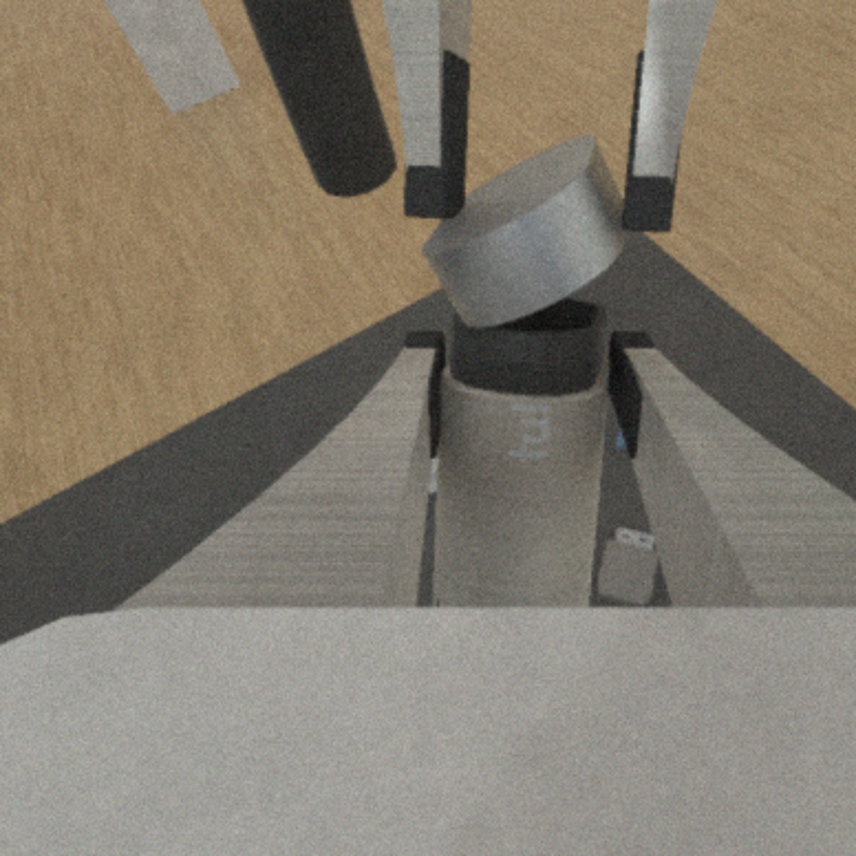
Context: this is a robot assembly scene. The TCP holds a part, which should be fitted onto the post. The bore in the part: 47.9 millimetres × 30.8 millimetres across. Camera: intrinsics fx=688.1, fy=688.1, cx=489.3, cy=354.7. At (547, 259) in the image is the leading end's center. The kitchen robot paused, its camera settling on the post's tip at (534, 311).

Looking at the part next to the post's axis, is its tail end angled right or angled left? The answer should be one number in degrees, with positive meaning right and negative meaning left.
-30.0
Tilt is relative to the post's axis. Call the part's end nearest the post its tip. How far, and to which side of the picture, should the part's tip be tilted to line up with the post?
30.0° to the left
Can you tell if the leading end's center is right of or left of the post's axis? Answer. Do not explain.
Right
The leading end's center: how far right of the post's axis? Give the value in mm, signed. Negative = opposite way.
1.9
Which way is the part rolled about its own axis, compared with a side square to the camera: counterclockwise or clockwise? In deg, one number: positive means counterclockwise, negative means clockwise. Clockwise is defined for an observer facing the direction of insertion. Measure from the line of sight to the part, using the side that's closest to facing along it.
-15.3
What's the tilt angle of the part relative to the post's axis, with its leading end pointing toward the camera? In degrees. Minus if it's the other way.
-12.7
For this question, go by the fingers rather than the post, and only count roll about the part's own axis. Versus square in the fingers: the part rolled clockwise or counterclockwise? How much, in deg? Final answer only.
Counterclockwise, 4.4°
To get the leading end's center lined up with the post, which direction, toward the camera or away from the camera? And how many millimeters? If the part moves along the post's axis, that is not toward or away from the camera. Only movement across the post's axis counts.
Unclear from this view: somewhere between 1.0 mm toward and 11.0 mm away. I'd look again from closer, or from another side.
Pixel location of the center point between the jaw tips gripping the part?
(537, 222)
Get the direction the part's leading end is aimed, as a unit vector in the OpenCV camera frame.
[0.47, 0.81, 0.36]
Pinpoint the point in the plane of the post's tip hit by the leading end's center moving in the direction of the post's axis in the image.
(543, 316)
